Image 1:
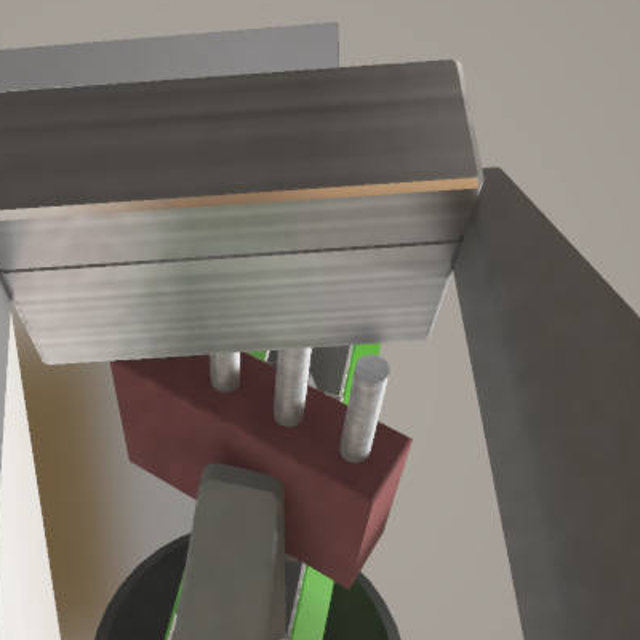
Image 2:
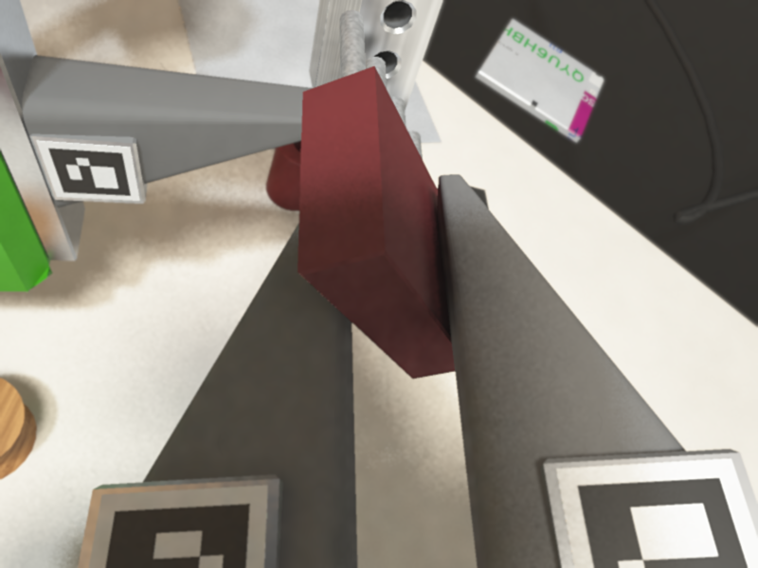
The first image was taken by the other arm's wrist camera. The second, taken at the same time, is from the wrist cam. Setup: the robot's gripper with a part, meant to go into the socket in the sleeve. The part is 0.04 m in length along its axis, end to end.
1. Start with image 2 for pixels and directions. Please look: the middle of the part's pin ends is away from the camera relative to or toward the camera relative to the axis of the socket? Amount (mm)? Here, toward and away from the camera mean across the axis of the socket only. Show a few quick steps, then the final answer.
Image 2: leading end at (384, 85), socket at (378, 86)
Image 1: leading end at (259, 312), socket at (231, 297)
Let g be the gap along the axis, d the offset away from image 2's camera, and s the offset to the right in image 2
s ≈ 0.9 mm
In image 2 it looks 0.1 mm out along the axis: 0.68 g + 0.73 d - 0.01 s = 0.1
In image 1 it looks 2.6 mm across the axis (right is positive): -0.9 d + 0.44 s = 2.6
Solving: g = 2.8 mm, d = -2.4 mm
Final answer: toward, 2.4 mm
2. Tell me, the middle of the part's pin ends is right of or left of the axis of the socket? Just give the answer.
right
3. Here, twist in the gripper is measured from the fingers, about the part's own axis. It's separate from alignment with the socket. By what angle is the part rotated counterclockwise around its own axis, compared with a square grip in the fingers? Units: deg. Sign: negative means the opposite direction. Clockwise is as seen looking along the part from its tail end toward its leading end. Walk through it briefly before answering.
Across its leading end, its midline runs from (374, 89) to (394, 82)
Square in the fingers, that would run from (374, 86) to (395, 84)
So it's rolled about 19° counterclockwise
Final answer: 19
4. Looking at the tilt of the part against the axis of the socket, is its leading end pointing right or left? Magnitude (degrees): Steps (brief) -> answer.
Leading end at (384, 85)
30 mm back along its center line: (396, 255)
If it were straight, that would be at (432, 251)
The difference has a component of 35.7 px left
At about 8.04 px/mm, that's 35.7 / 8.04 = 4.4 mm
Its tail end leans asin(4.4 / 30) = 8° that way, so its leading end points right
Final answer: right, 8°
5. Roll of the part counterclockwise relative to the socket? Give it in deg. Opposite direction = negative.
35
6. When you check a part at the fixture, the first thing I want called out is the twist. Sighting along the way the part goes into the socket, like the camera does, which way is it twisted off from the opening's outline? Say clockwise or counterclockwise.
counterclockwise
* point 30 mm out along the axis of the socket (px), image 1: (239, 417)
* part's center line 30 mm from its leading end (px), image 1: (254, 459)
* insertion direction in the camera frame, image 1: [-0.05, -0.41, -0.91]
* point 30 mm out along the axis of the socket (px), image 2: (423, 245)
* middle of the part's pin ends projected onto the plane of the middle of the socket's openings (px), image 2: (381, 73)
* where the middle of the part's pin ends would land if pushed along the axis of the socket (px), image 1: (259, 298)
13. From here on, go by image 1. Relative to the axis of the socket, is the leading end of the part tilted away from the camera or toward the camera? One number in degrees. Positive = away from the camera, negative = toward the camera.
9
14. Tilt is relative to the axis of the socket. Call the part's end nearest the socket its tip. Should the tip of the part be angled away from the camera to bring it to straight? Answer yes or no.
no
